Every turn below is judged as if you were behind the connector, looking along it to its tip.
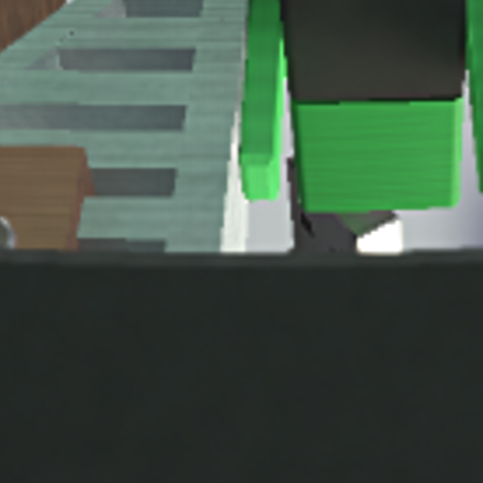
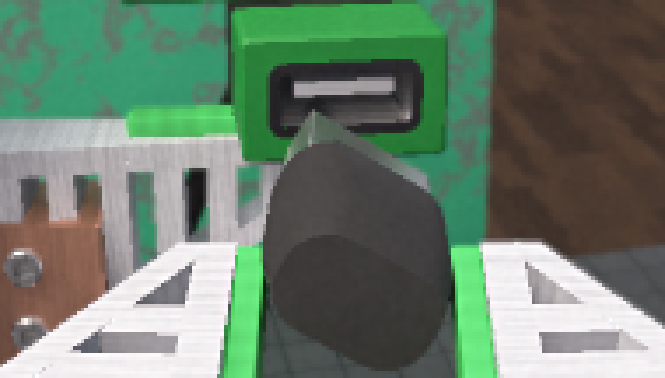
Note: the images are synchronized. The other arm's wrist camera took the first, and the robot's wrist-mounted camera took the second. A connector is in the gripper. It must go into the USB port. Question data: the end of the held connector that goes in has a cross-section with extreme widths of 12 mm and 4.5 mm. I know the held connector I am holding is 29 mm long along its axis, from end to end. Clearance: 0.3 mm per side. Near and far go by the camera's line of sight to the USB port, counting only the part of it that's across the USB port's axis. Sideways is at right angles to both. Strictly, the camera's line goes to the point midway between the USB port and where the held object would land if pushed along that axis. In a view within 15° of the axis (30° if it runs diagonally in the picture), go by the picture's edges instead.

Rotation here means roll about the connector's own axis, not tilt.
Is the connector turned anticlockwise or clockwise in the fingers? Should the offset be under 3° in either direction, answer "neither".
Clockwise
